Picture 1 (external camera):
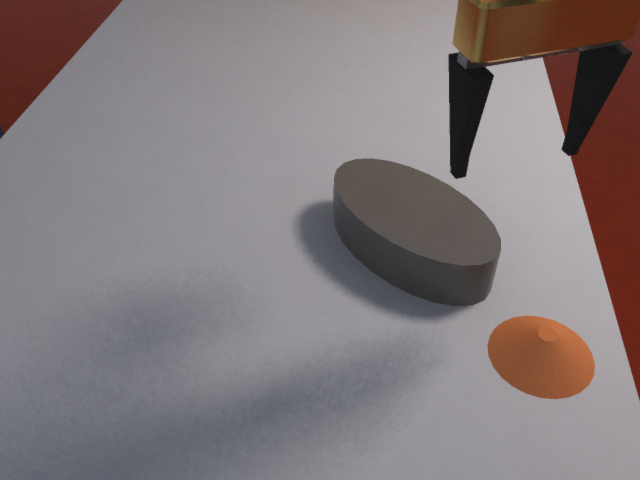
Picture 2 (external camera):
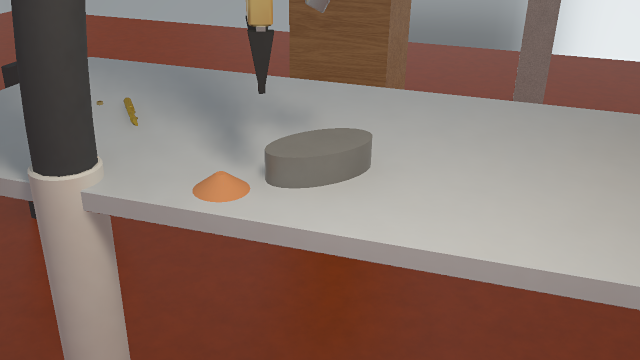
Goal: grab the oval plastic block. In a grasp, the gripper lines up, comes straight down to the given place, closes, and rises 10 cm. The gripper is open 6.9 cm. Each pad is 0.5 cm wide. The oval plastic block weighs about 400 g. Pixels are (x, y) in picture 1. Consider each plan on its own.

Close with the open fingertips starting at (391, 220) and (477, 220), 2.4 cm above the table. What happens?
A finger hits the oval plastic block on the way in.

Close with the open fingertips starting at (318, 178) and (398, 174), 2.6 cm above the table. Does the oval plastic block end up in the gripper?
No.
